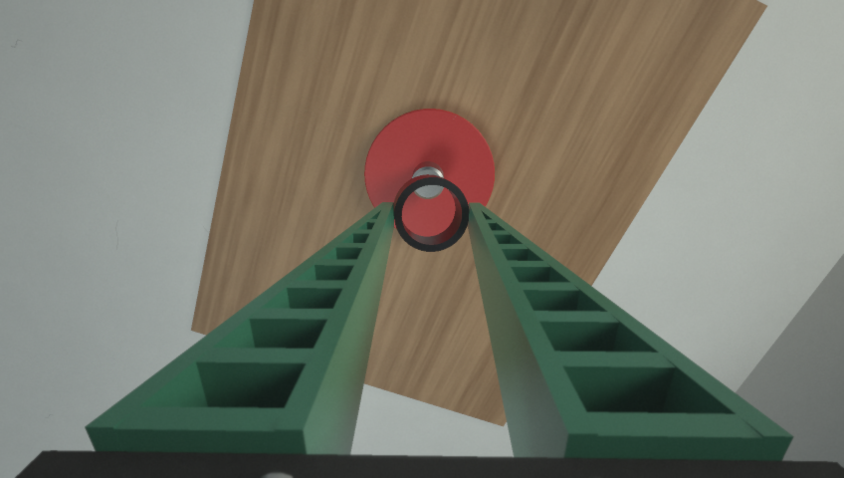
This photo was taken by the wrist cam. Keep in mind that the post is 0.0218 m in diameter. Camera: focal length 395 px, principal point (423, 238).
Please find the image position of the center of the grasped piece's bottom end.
(427, 209)
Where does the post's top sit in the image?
(427, 183)
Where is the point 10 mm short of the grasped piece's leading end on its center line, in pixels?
(430, 213)
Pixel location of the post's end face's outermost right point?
(442, 183)
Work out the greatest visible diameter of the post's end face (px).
28
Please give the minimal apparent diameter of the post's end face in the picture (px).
27
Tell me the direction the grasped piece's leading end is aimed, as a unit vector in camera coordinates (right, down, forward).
[-0.10, -0.23, 0.97]
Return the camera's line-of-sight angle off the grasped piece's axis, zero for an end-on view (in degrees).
11.2
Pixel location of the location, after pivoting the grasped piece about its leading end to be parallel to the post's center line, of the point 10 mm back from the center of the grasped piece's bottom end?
(427, 216)
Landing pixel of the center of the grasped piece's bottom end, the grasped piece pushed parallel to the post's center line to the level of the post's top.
(428, 168)
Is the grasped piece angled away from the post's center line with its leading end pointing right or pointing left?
Left
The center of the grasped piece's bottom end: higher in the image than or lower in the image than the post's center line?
Higher
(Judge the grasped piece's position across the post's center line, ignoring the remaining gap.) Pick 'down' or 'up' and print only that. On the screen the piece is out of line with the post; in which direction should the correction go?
down
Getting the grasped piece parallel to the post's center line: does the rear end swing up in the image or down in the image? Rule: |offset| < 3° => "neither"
Down
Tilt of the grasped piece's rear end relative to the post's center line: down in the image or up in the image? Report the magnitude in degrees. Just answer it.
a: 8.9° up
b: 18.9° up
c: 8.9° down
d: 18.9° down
a
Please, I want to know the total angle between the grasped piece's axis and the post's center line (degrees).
11.2
